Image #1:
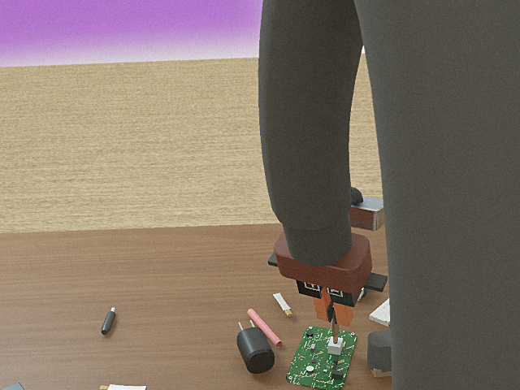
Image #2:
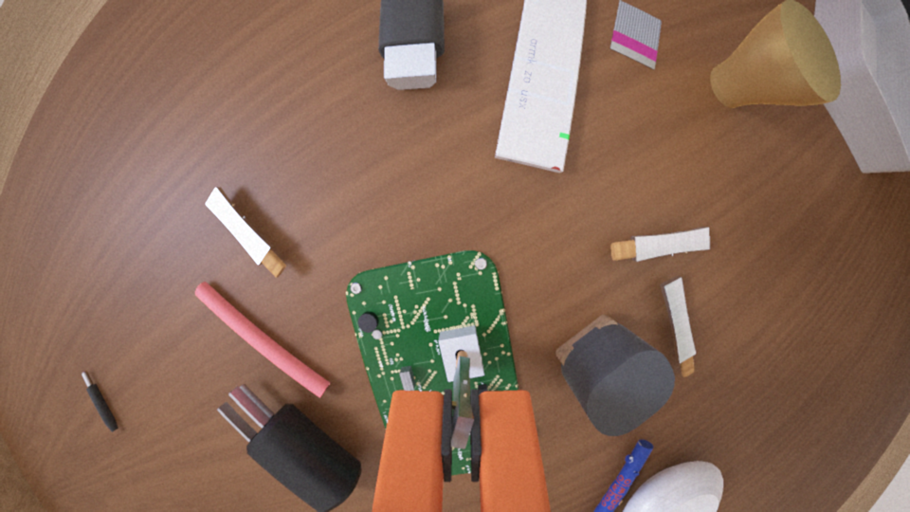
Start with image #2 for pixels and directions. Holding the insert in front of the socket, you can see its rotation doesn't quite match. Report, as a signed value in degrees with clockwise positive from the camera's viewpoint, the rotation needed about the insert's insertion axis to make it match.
-24.4 degrees
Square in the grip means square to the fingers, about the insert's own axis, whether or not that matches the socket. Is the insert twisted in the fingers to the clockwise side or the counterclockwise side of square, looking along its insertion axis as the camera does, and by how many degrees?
the clockwise side, 13.0 degrees
